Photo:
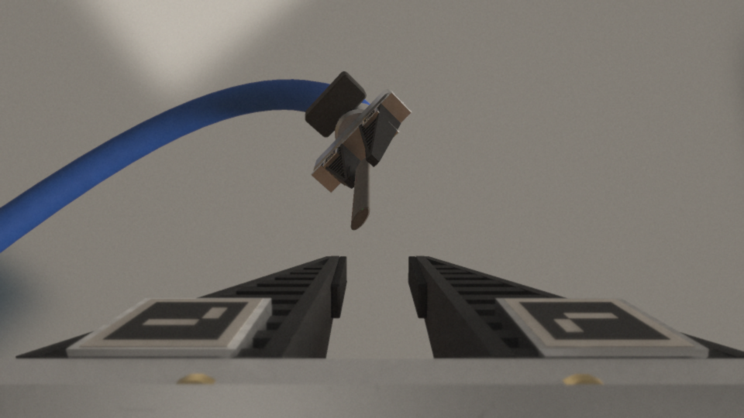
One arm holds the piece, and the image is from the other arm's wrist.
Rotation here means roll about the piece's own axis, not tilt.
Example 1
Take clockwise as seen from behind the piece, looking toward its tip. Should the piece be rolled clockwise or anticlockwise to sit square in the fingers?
Anticlockwise
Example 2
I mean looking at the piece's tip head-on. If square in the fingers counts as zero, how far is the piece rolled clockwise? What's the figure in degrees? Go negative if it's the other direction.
-11.4
